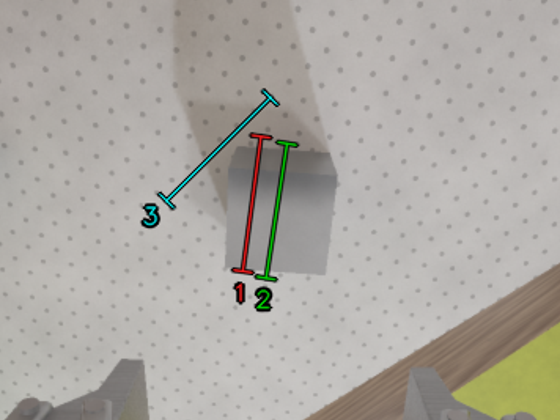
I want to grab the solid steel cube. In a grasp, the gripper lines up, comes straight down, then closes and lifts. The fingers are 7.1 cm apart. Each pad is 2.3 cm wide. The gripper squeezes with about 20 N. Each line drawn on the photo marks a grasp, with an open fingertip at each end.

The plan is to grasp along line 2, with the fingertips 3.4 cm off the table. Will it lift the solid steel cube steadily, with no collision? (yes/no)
yes
